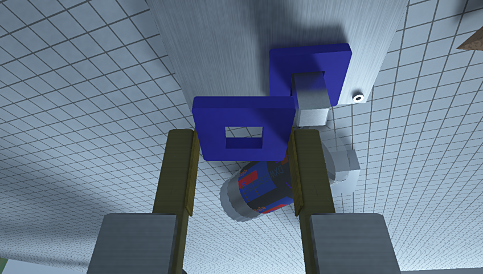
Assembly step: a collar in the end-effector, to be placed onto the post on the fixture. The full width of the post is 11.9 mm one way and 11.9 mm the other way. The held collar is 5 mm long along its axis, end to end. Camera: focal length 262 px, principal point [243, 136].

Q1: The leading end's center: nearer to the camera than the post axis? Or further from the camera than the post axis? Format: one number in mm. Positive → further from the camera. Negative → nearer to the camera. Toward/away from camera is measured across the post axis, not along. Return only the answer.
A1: -9.6

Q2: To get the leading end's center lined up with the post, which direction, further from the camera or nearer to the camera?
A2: Further
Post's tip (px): [313, 117]
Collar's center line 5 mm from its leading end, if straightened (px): [243, 137]
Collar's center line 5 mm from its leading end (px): [243, 137]
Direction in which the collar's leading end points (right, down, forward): [0.00, -0.82, 0.58]
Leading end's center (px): [243, 126]
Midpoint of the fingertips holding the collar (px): [243, 134]

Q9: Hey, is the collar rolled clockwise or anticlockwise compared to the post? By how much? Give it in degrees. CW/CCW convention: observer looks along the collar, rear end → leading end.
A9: 5° clockwise

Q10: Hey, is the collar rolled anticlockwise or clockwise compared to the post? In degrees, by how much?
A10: 5° clockwise
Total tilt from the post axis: 0°
